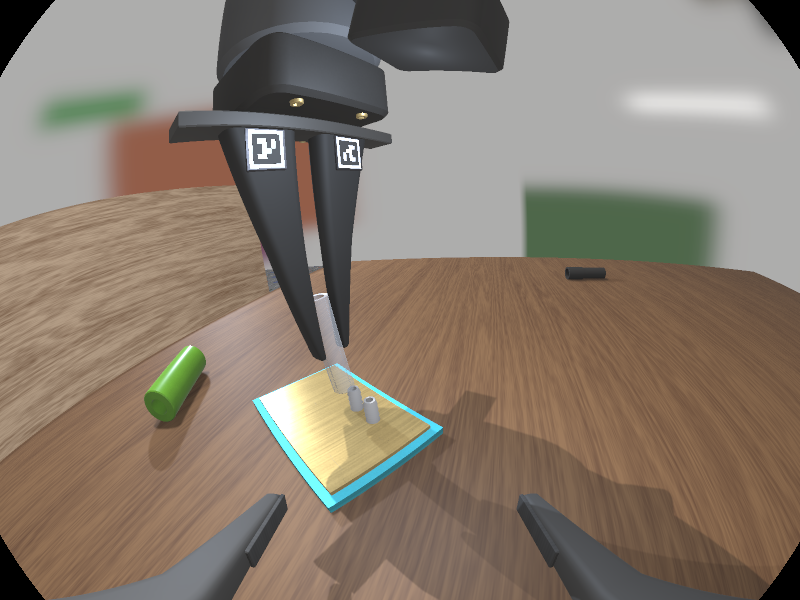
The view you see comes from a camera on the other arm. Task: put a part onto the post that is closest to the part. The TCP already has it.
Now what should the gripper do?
Swing the part's rear end 6° right, pivoting on its lower end. Shift the part 4.4 mm right and 1.6 mm towards the camera. Then guide it straight on.
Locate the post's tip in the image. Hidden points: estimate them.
[353, 388]
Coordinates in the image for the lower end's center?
[344, 387]
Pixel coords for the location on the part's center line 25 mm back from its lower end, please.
[330, 346]
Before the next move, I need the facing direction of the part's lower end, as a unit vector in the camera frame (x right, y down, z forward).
[0.18, 0.92, 0.34]
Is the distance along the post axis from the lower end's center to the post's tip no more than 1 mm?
yes
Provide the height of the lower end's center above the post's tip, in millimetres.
0.7
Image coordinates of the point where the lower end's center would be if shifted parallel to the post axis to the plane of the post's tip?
[344, 388]
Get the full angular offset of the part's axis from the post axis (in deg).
6
